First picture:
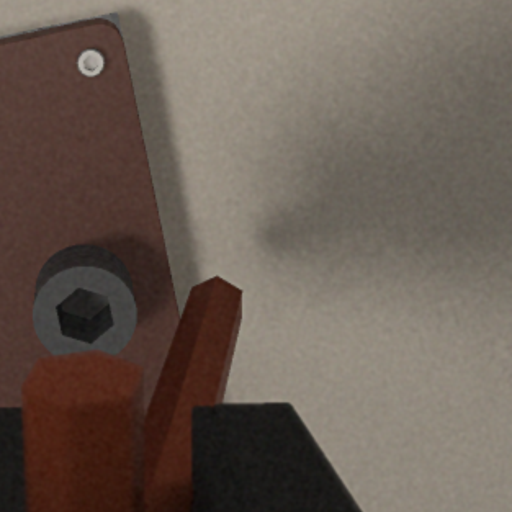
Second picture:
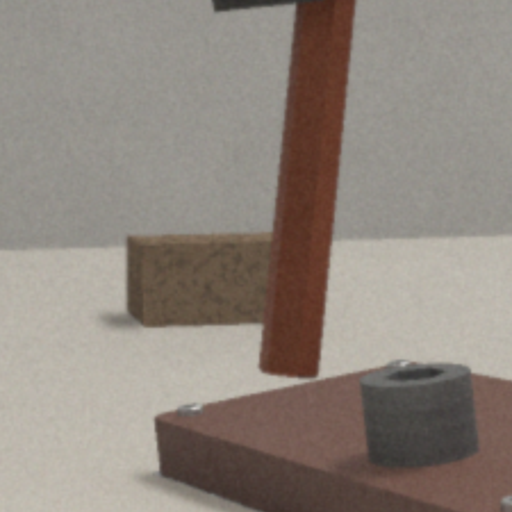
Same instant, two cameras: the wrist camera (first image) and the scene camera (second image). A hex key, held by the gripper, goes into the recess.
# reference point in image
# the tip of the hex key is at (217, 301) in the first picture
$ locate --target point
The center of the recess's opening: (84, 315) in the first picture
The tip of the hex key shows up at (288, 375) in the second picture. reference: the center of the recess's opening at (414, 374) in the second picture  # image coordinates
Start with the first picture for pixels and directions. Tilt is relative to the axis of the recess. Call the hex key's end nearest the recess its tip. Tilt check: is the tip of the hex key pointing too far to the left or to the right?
right

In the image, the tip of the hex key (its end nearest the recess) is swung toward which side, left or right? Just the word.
right

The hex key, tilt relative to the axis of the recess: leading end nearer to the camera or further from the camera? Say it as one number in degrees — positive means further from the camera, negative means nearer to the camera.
0

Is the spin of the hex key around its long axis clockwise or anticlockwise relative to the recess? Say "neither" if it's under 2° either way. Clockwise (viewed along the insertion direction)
Clockwise
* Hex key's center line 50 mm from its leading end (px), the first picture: (161, 491)
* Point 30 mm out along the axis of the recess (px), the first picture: (87, 404)
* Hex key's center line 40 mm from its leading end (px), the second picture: (317, 82)
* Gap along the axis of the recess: 3 mm
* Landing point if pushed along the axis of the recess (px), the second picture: (290, 400)
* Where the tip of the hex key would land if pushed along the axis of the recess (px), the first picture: (214, 293)
